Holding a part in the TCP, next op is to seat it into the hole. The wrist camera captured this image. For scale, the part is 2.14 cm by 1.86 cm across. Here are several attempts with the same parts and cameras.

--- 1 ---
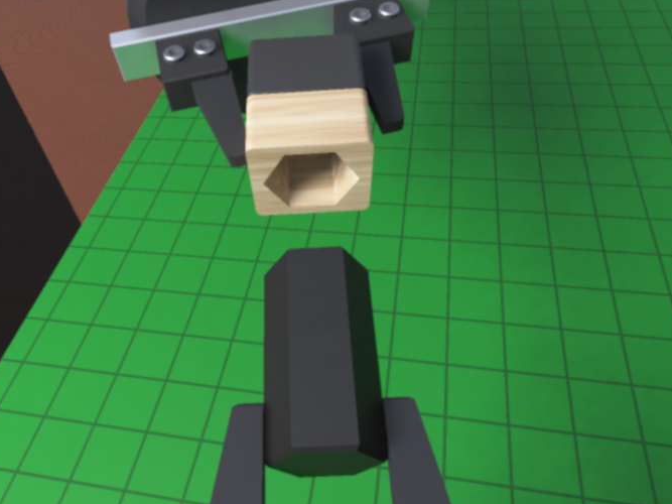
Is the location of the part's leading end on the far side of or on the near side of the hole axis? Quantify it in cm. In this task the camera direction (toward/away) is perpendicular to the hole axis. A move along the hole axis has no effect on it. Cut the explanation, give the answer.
0.0 cm
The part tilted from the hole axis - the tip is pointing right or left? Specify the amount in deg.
0 deg
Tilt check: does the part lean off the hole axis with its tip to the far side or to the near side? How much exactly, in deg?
0 deg
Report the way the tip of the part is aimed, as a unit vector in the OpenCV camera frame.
[-0.02, -0.82, 0.58]
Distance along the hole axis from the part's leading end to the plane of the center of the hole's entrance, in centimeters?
2.3 cm

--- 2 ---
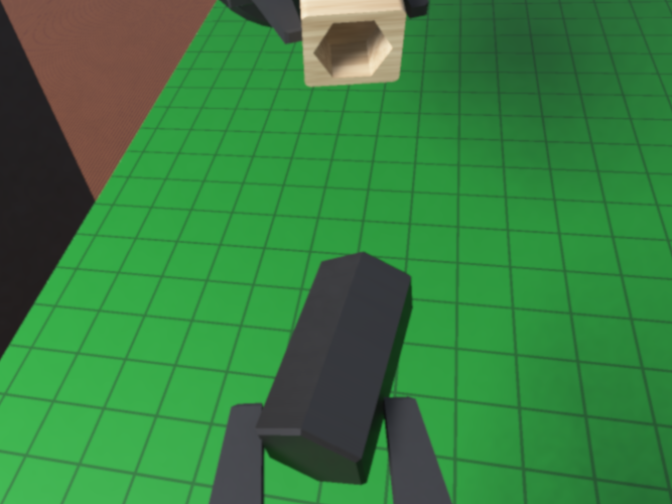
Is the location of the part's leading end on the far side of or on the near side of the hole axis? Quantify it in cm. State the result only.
near side, 0.1 cm
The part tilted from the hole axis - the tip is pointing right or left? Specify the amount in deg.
right, 20 deg
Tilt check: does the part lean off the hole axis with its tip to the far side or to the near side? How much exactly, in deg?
far side, 8 deg
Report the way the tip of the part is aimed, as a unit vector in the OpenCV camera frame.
[0.33, -0.72, 0.60]
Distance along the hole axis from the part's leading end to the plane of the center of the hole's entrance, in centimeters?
7.3 cm

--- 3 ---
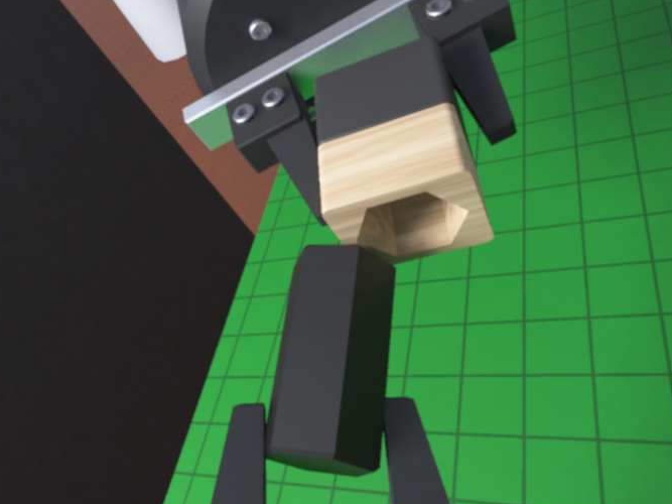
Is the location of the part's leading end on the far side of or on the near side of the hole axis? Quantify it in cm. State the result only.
far side, 0.8 cm
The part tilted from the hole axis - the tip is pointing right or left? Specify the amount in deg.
right, 11 deg
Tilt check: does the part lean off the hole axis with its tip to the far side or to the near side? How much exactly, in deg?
near side, 4 deg
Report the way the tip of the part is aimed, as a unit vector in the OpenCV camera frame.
[0.16, -0.86, 0.49]
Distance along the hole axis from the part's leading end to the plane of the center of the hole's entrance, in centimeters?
0.2 cm

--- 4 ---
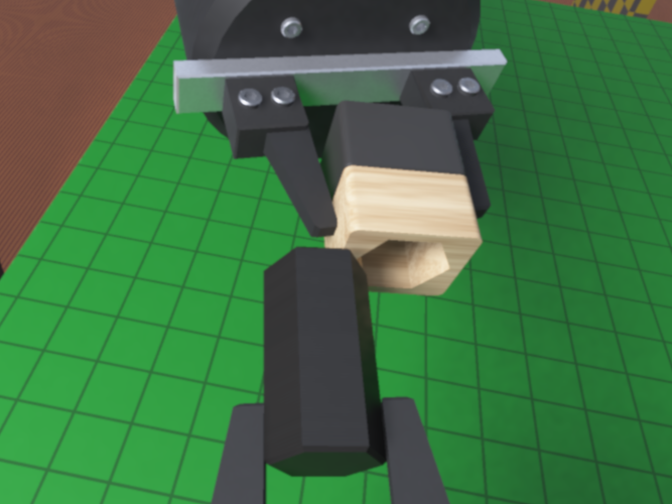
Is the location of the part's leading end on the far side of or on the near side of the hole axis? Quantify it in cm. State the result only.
near side, 0.6 cm
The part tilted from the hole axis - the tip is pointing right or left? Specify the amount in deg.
0 deg
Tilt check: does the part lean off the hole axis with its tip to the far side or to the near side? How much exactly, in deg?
0 deg
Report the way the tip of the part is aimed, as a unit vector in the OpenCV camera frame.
[-0.03, -0.82, 0.58]
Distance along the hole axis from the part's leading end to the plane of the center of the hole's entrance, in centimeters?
0.3 cm

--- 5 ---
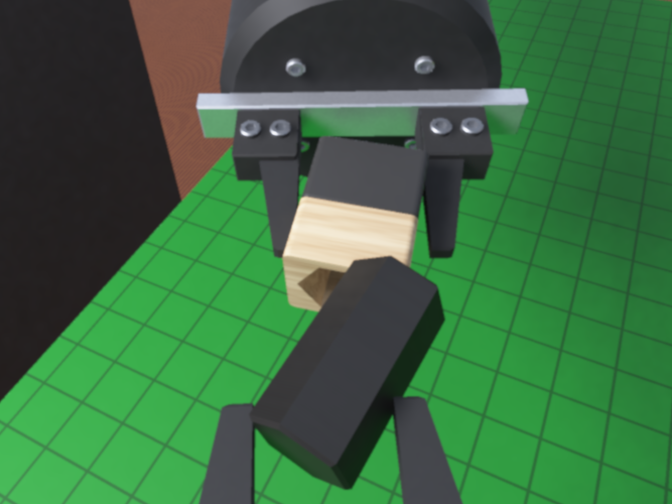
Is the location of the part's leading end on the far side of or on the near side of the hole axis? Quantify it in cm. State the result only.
near side, 1.7 cm
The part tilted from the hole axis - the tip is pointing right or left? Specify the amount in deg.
right, 19 deg
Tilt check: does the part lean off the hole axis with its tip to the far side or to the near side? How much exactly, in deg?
near side, 1 deg
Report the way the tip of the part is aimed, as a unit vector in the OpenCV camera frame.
[0.55, -0.70, 0.46]
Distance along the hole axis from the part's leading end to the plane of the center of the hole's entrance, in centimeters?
0.4 cm

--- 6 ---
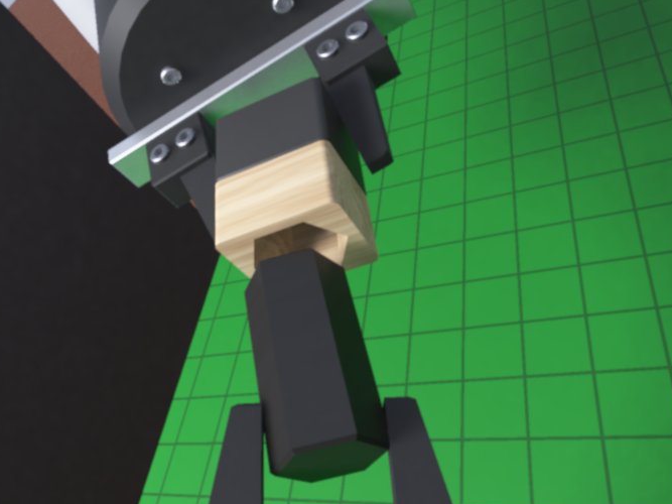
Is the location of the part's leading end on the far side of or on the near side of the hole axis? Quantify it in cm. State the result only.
far side, 0.2 cm
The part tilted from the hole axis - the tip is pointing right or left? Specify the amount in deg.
left, 6 deg
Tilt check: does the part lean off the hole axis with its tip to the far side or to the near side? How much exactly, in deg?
far side, 3 deg
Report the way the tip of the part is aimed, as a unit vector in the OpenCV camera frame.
[-0.17, -0.76, 0.63]
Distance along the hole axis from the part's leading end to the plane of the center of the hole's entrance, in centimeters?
0.4 cm
